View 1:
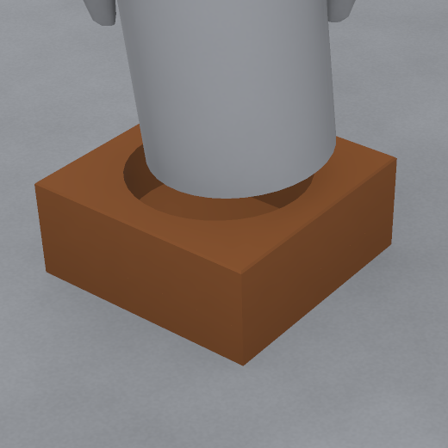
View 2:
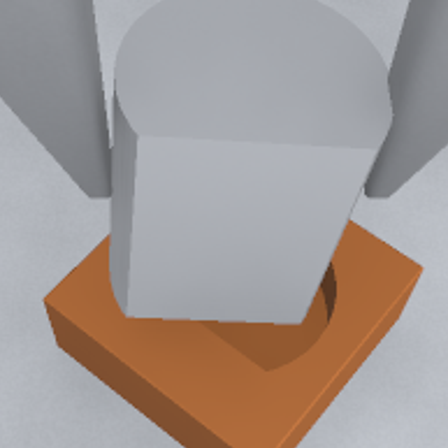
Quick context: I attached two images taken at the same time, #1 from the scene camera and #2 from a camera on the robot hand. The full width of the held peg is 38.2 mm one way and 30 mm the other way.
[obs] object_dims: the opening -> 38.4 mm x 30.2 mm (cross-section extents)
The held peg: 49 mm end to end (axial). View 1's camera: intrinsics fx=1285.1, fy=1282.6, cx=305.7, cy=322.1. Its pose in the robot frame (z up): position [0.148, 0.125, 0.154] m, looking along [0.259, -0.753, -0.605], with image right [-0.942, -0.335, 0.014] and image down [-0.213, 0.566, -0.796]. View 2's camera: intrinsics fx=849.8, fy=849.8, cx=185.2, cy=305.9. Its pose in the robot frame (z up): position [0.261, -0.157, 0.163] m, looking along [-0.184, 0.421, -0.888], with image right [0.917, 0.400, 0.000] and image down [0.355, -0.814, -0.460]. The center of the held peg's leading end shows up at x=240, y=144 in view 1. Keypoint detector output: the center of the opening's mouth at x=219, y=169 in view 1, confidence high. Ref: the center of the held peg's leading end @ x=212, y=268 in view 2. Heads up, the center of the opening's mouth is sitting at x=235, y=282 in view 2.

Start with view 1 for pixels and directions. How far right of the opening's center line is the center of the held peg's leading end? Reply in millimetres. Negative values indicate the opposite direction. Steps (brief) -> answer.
Leading end at x=240, y=144, opening at x=219, y=169
Gap along the axis ≈ 5.4 mm
Pushed straight in, it lands at x=241, y=168
Its miss has a component of 22.1 px right
Scale that way ≈ 4.97 px/mm
Offset = 22.1 / 4.97 = 4.4 mm
Final answer: 4.4

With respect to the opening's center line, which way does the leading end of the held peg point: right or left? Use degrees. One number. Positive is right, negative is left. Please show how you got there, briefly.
Leading end at x=240, y=144
30 mm back along its center line: x=223, y=5
If it were straight, that would be at x=238, y=2
The difference has a component of 14.7 px left
At about 5.42 px/mm, that's 14.7 / 5.42 = 2.7 mm
Its top leans asin(2.7 / 30) = 5° that way, so its leading end points right
Final answer: 5

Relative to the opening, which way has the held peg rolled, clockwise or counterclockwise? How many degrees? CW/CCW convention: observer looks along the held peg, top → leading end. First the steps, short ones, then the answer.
Across its leading end, its midline runs from x=146, y=154 to x=335, y=135
Matched to the opening, that would run from x=168, y=121 to x=318, y=169
So it's rolled about 40° counterclockwise
Final answer: Counterclockwise, 40°

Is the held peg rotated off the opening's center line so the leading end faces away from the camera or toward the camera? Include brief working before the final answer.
Leading end at x=240, y=144
30 mm back along its center line: x=223, y=5
If it were straight, that would be at x=238, y=2
The difference has a component of 2.2 px toward the camera
At about 2.2 px/mm, that's 2.2 / 2.2 = 1.0 mm
Its top leans asin(1.0 / 30) = 2° that way, so its leading end points away from the camera
Final answer: Away

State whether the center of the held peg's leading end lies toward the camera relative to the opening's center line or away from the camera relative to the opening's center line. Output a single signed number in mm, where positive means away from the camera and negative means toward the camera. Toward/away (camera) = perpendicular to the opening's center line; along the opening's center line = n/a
0.2

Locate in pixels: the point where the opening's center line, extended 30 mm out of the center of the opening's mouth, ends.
x=214, y=30

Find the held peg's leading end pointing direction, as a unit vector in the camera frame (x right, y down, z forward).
[0.07, 0.77, 0.63]

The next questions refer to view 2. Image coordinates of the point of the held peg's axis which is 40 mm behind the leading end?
x=245, y=122

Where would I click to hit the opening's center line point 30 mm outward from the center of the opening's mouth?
x=245, y=190

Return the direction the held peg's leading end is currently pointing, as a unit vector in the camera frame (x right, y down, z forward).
[-0.09, 0.49, 0.87]

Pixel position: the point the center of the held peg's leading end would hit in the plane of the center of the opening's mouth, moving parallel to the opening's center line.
x=212, y=283

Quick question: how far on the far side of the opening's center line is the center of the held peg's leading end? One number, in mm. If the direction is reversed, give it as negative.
-0.6

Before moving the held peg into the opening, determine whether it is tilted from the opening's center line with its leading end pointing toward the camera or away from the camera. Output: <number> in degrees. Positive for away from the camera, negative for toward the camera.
-2
